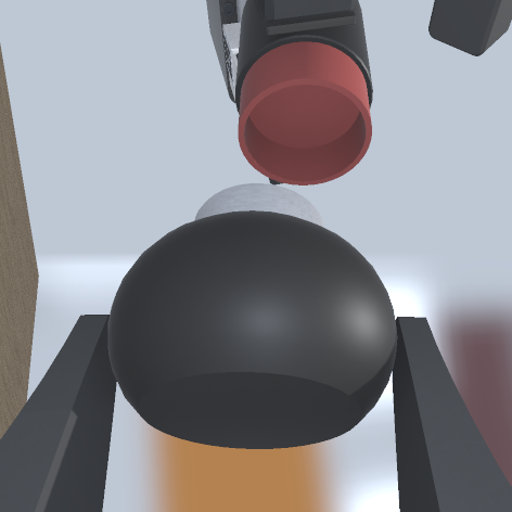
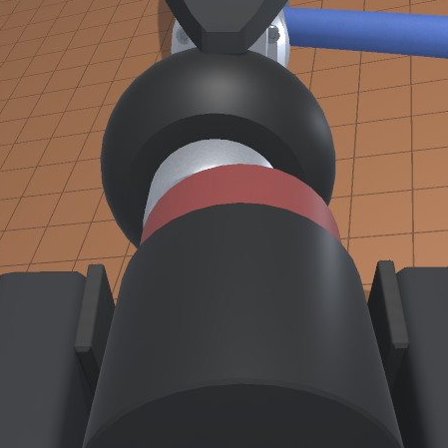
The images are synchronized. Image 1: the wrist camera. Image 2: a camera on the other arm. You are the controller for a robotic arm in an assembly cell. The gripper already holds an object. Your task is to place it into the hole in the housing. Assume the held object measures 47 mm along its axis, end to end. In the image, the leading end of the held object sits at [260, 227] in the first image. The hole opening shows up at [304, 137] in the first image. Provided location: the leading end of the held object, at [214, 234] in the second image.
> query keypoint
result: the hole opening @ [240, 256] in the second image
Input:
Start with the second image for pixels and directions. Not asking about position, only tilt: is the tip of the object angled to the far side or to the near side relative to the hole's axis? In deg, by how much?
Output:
0°
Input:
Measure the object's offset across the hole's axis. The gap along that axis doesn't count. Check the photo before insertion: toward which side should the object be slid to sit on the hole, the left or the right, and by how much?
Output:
The right, 5.0 mm
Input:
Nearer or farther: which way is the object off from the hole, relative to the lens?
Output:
Farther
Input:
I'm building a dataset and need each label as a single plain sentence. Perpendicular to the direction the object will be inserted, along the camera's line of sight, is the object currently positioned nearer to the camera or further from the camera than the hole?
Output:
It is positioned further from the camera.
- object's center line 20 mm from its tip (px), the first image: [256, 298]
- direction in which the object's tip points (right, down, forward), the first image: [0.01, -0.84, 0.54]
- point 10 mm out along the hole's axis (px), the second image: [240, 226]
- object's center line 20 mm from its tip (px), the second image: [217, 190]
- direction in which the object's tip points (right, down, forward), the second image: [-0.01, 0.64, -0.77]
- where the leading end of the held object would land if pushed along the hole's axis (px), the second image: [211, 307]
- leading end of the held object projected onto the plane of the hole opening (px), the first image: [262, 153]
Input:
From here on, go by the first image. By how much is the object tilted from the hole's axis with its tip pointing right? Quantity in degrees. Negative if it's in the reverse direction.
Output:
0
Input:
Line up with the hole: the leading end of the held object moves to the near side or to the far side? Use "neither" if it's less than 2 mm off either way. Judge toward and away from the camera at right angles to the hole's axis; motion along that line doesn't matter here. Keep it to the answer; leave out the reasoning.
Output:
near side
